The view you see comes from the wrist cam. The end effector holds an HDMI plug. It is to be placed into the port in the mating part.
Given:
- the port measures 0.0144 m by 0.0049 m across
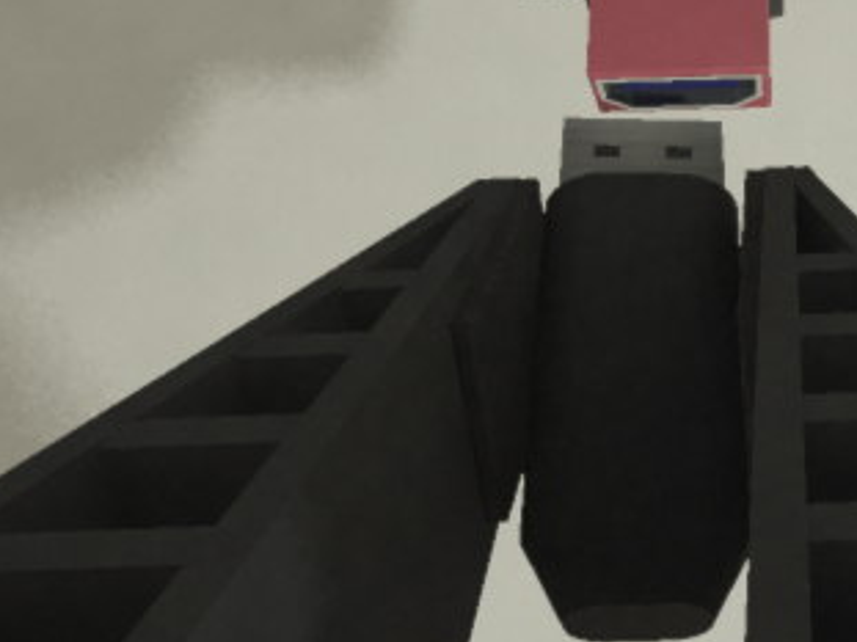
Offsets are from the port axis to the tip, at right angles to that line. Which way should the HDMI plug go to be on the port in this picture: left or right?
right
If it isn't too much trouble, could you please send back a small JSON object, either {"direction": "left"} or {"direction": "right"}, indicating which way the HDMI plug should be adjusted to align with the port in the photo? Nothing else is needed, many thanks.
{"direction": "right"}
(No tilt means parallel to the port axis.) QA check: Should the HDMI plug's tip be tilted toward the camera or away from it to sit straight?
The tip should be tilted 17.0° toward the camera.
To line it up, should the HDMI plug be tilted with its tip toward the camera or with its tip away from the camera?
Tilt it 17.0° with its tip toward the camera.
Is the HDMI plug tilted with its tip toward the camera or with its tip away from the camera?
It's tilted 17.0° with its tip away from the camera.
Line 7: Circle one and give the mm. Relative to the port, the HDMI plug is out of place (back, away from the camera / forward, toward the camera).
Forward, toward the camera, 3.1 mm
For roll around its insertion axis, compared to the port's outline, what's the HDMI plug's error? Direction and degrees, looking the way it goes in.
Clockwise 7.9°
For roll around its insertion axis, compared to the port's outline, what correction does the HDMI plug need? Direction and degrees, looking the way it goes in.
Counterclockwise 7.9°
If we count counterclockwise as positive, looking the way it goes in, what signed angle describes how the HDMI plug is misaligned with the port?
-7.9°
